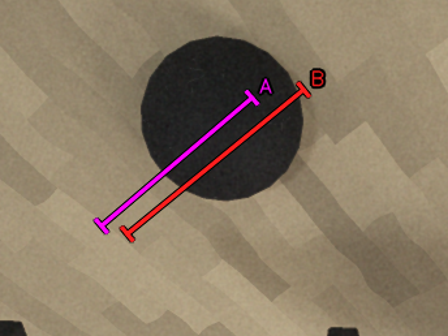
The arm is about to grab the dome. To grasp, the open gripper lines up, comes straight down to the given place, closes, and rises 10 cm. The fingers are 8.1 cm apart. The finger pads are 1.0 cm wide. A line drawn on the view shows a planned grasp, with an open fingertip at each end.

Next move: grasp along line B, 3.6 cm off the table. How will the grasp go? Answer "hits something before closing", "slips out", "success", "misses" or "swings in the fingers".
misses
